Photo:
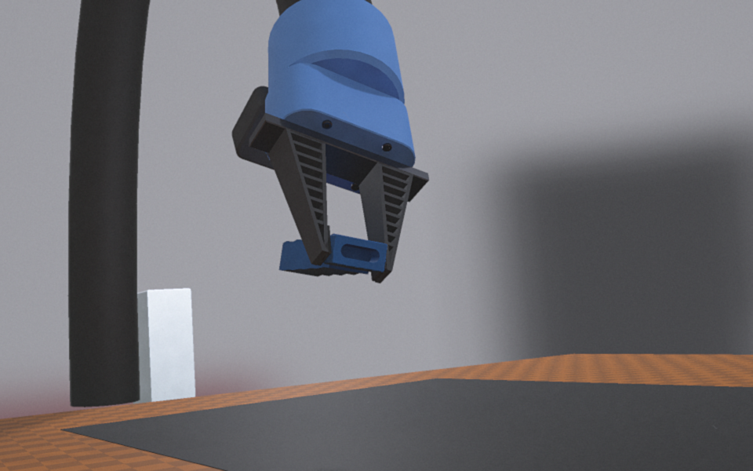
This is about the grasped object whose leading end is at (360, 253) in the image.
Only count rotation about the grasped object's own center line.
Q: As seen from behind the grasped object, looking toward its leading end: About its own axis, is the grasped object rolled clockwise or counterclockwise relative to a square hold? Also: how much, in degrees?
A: 5° clockwise
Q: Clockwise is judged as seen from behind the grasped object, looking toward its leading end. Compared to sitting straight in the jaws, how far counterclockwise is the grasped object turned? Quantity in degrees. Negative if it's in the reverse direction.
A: -5
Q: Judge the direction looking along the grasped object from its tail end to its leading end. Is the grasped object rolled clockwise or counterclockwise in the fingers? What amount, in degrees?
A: 5° clockwise
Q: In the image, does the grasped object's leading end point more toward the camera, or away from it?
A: toward
